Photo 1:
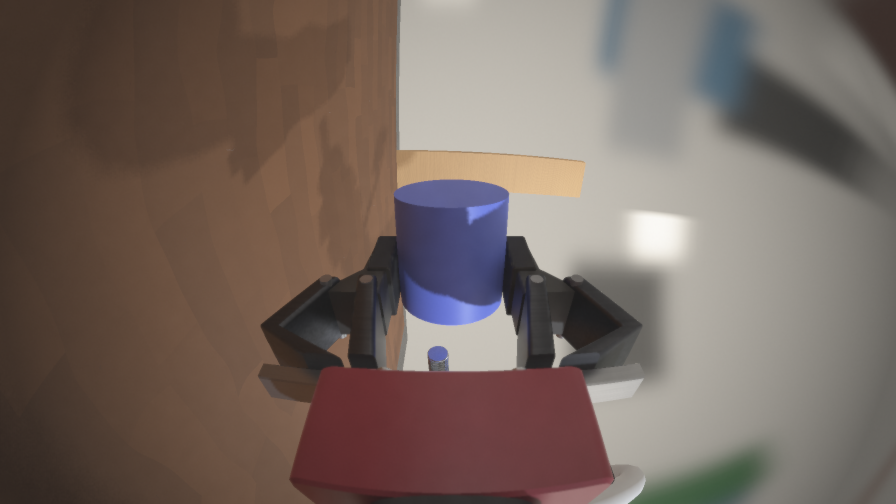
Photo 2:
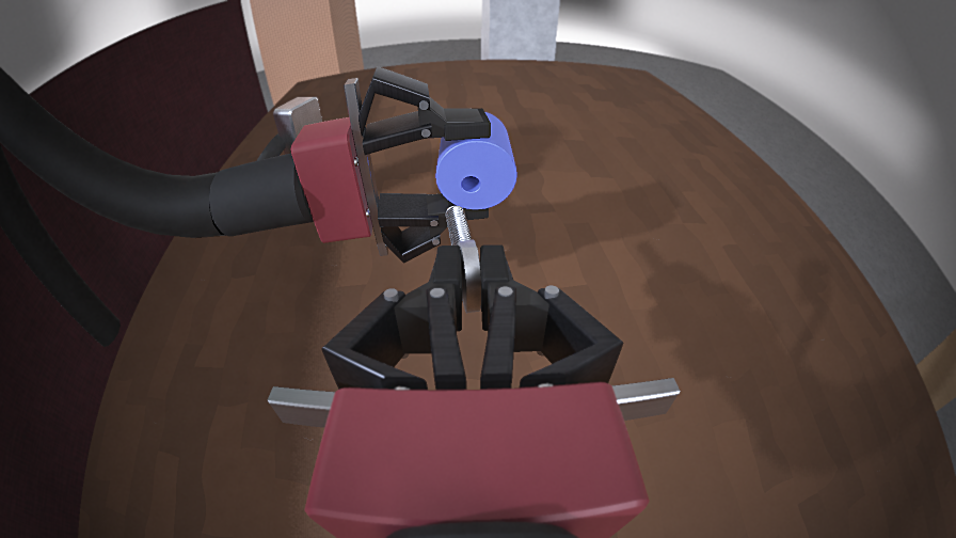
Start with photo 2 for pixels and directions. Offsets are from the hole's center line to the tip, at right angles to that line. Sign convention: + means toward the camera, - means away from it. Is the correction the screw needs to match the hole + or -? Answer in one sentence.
The correction is +.
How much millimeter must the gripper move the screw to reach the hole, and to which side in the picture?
8.4 mm to the right
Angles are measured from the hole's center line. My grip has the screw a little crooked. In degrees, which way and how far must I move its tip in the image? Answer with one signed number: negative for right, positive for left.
-8.7°
